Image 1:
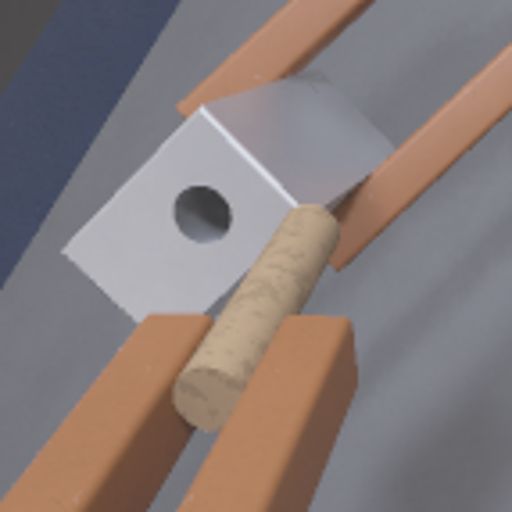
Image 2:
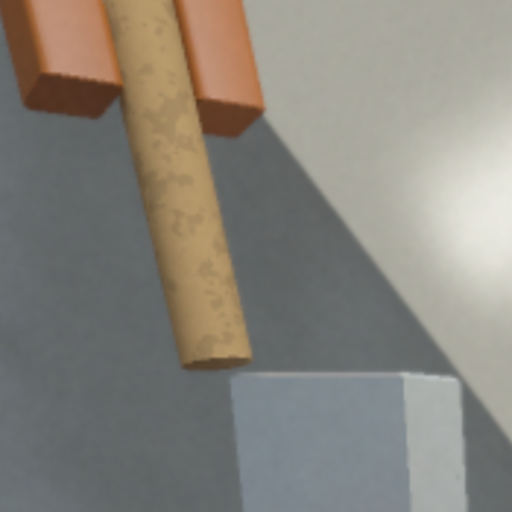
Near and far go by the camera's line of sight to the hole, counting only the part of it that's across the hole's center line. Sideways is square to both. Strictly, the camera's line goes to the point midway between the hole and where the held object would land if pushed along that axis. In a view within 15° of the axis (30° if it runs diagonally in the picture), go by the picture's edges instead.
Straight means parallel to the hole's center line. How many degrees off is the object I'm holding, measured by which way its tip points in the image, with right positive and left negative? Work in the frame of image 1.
-2.6°
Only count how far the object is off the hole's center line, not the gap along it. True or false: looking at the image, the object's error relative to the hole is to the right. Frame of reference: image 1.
True
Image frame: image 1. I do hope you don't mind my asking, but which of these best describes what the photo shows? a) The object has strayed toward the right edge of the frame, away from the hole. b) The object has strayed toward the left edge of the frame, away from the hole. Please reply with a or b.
a
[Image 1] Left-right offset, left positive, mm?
-15.1 mm
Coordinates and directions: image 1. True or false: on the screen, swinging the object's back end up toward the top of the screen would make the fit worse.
False
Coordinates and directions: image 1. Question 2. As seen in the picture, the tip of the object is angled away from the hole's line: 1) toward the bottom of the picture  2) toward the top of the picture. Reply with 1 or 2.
2
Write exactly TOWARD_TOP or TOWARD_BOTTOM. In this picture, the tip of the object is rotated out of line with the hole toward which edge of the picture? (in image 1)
TOWARD_TOP
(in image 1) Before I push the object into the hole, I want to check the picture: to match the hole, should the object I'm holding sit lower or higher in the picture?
higher
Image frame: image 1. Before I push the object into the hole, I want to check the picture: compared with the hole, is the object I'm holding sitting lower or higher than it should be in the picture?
lower
